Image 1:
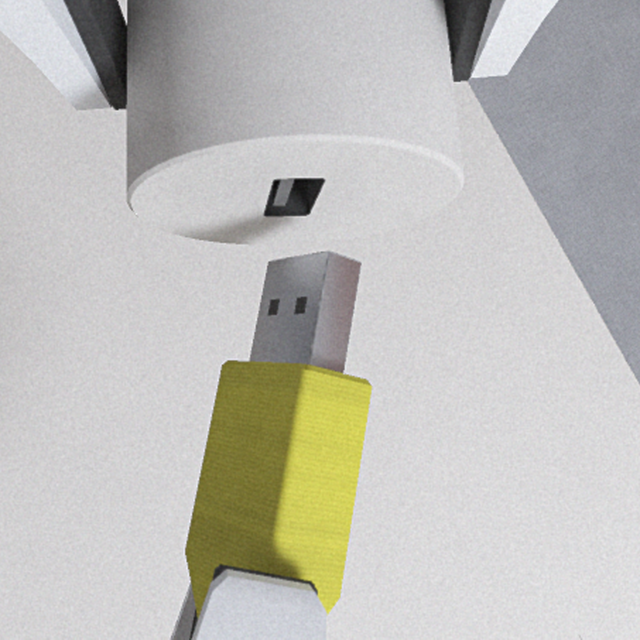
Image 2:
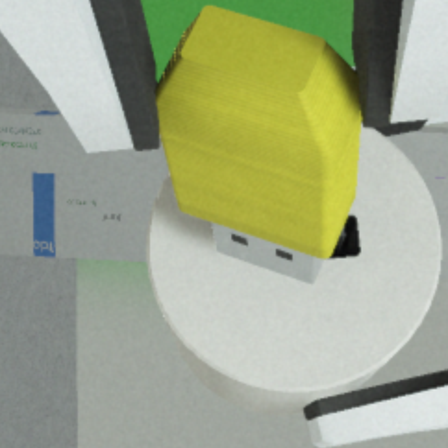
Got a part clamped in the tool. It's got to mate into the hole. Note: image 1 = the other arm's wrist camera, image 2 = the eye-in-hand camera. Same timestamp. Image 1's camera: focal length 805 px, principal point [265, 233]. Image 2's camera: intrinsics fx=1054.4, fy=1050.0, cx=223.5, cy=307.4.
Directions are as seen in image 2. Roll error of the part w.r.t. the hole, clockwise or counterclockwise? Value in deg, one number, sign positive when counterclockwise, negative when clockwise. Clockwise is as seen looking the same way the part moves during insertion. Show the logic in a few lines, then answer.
Across its tip, its midline runs from [223, 236] to [320, 269]
Matched to the hole, that would run from [219, 257] to [323, 247]
So it's rolled about 27° clockwise
=> -27
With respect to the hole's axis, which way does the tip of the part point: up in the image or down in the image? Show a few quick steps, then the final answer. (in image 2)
Tip at [271, 252]
30 mm back along its center line: [258, 105]
If it were straight, that would be at [280, 174]
The difference has a component of 71.5 px up in the image
At about 10.86 px/mm, that's 71.5 / 10.86 = 6.6 mm
Its tail end leans asin(6.6 / 30) = 13° that way, so its tip points down in the image
=> Down
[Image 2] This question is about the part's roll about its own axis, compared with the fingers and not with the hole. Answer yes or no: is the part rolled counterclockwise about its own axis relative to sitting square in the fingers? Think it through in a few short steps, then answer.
Across its tip, its midline runs from [223, 236] to [320, 269]
Square in the fingers, that would run from [219, 257] to [323, 247]
So it's rolled about 27° clockwise
=> No
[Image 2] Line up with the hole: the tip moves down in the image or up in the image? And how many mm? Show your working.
Tip at [271, 252], hole at [306, 239]
Gap along the axis ≈ 5.6 mm
Pushed straight in, it lands at [270, 263]
Its miss has a component of 23.4 px down in the image
Scale that way ≈ 8.08 px/mm
Offset = 23.4 / 8.08 = 2.9 mm
=> Up, 2.9 mm
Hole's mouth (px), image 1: [292, 198]
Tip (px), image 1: [313, 260]
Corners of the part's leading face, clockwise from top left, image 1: [267, 259], [328, 249], [363, 261], [299, 269]
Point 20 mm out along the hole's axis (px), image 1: [303, 391]
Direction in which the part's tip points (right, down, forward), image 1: [0.18, -0.95, 0.24]
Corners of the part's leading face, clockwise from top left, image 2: [231, 220], [327, 252], [313, 286], [216, 252]
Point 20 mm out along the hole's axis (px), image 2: [317, 192]
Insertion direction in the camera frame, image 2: [0.02, 0.18, 0.98]
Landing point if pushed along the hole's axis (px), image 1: [310, 211]
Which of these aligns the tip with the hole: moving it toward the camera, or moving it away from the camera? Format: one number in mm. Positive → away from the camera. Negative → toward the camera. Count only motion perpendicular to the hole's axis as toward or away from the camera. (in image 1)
-4.9
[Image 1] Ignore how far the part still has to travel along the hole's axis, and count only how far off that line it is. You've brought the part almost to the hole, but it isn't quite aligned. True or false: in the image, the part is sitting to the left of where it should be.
False
